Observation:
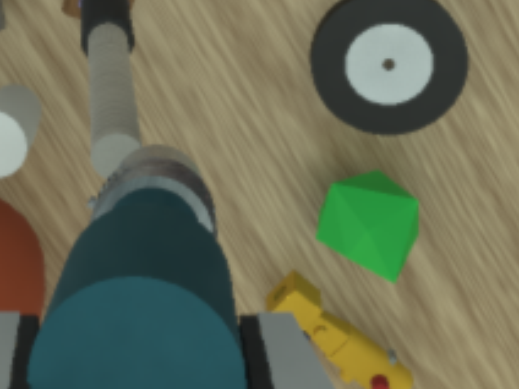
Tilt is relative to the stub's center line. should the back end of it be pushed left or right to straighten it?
right
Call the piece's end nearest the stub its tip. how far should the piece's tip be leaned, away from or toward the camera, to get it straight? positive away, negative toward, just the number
-16°
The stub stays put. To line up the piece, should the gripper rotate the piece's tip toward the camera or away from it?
Rotate the tip 16° toward the camera.
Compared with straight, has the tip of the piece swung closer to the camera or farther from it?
farther
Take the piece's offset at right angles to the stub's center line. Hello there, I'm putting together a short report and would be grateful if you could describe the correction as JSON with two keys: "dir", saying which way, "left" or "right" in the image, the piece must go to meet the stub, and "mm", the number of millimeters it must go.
{"dir": "left", "mm": 7.5}
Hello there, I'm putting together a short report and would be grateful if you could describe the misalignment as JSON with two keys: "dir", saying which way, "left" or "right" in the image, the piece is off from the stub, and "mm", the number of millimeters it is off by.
{"dir": "right", "mm": 7.5}
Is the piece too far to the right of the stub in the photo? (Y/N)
Y
